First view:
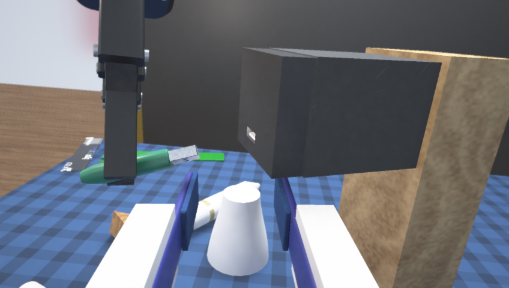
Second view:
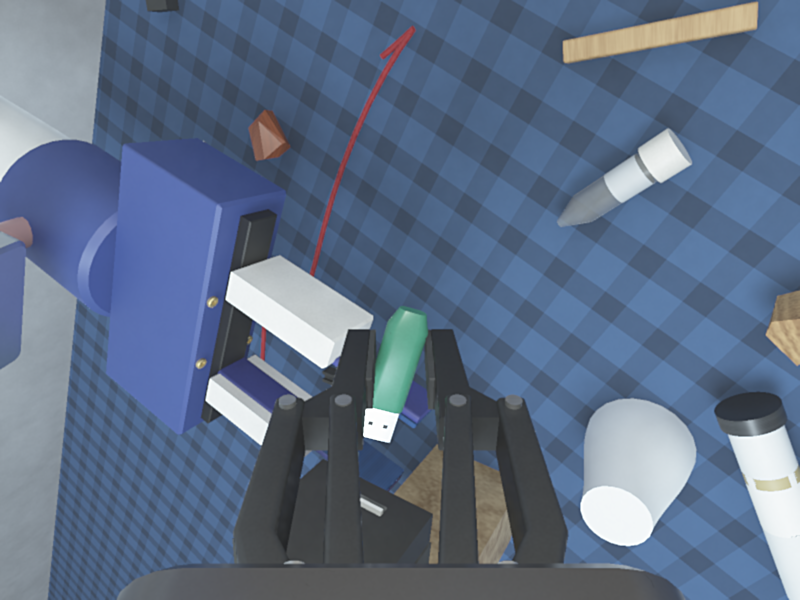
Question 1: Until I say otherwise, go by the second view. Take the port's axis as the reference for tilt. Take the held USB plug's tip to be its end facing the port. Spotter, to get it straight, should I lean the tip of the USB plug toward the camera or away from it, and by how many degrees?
Away from the camera, 8°

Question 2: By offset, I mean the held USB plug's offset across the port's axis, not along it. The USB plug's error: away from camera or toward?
Away from the camera.

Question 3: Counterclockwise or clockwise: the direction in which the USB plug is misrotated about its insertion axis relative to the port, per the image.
counterclockwise

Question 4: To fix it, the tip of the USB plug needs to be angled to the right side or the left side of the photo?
It needs to be angled to the right side.
